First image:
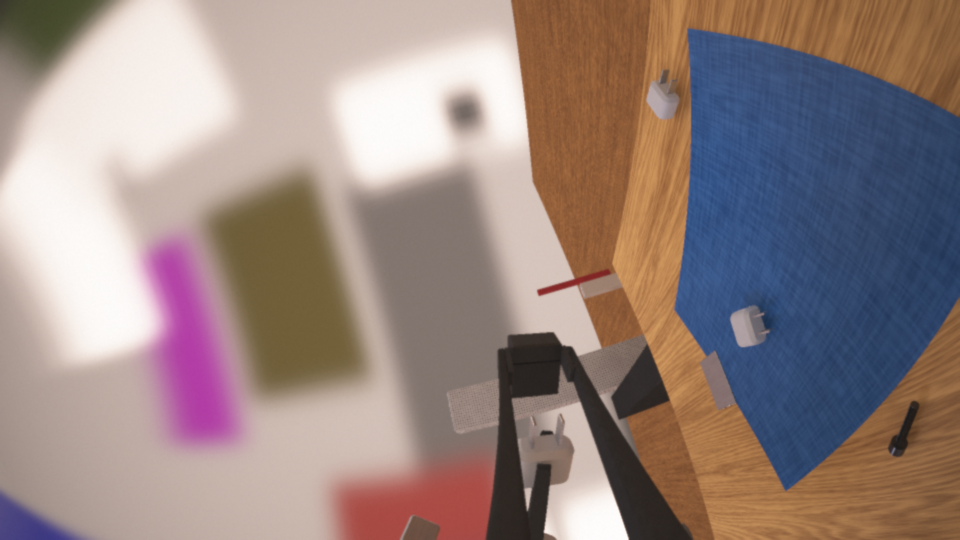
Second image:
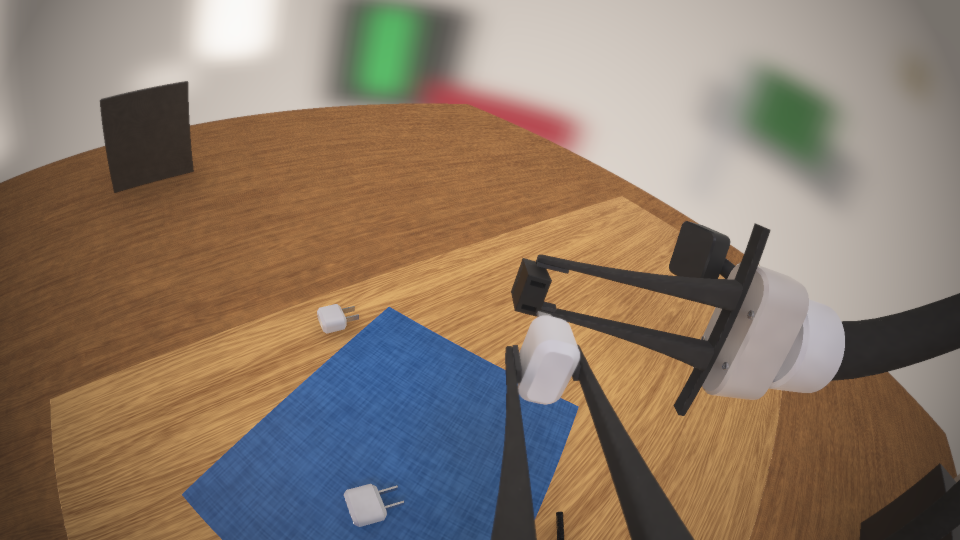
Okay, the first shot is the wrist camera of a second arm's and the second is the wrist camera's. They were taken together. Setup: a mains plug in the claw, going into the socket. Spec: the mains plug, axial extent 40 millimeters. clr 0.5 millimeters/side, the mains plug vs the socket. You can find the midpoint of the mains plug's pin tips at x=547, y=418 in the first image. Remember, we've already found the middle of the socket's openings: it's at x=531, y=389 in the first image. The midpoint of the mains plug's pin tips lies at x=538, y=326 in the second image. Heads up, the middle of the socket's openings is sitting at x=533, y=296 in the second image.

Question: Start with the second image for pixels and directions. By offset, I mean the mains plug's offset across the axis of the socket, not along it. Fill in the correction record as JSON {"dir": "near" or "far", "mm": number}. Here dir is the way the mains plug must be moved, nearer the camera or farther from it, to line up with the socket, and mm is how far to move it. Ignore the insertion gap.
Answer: {"dir": "near", "mm": 7.7}

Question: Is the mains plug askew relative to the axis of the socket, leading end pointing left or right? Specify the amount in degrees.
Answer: 2.0 degrees right

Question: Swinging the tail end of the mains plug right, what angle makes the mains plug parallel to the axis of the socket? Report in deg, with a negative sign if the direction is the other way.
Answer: 2.0

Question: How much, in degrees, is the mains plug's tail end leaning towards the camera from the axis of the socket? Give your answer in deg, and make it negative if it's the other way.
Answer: 2.2

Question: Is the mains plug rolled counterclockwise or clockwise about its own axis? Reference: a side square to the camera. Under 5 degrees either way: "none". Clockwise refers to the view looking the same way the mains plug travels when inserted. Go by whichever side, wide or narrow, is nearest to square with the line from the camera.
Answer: clockwise

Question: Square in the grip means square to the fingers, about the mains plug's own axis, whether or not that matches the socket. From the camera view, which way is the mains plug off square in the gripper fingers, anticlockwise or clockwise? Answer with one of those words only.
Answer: clockwise

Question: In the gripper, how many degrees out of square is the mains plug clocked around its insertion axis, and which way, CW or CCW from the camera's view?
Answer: 16.8° CW
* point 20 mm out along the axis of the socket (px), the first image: x=529, y=426
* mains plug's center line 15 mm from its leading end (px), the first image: x=544, y=443
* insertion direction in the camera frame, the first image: [-0.02, -0.97, -0.25]
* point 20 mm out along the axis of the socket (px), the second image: x=539, y=316
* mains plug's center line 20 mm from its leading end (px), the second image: x=543, y=349
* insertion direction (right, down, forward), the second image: [-0.01, -0.36, 0.93]
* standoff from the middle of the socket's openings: 14.5 mm
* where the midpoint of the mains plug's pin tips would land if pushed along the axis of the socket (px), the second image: x=534, y=311
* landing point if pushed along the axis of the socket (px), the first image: x=550, y=391
